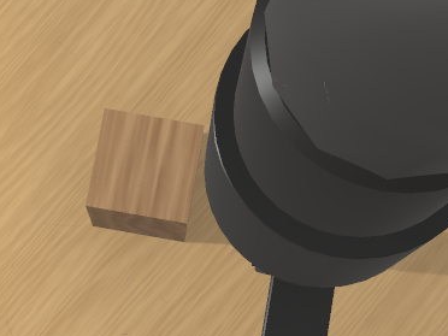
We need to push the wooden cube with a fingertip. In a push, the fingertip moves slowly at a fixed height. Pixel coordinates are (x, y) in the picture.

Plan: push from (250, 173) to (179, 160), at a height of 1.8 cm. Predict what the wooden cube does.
It slides, and turns counterclockwise by about 10° (seen from above).

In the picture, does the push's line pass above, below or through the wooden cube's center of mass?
Above it

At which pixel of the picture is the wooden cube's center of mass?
(146, 177)
